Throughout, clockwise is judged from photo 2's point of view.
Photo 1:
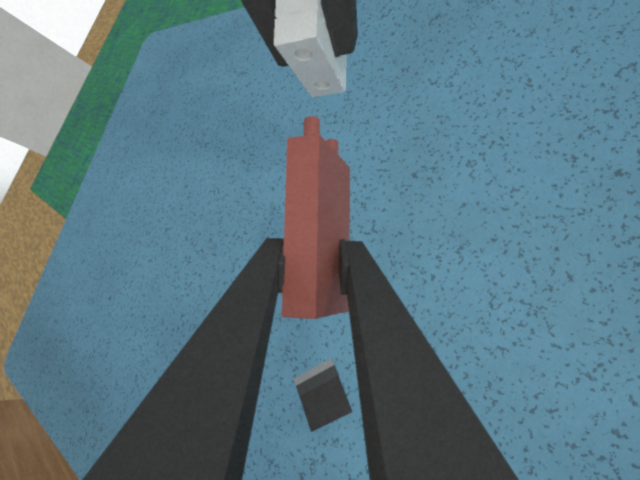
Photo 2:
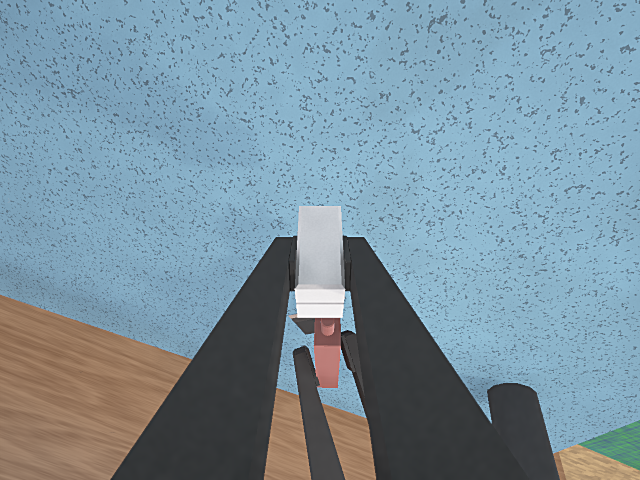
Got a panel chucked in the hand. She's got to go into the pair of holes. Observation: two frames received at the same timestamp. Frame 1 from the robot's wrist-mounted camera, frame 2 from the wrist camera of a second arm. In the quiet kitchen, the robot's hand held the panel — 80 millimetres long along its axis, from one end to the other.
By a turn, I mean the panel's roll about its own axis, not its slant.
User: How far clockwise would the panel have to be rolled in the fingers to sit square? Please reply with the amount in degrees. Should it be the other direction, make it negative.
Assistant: -23
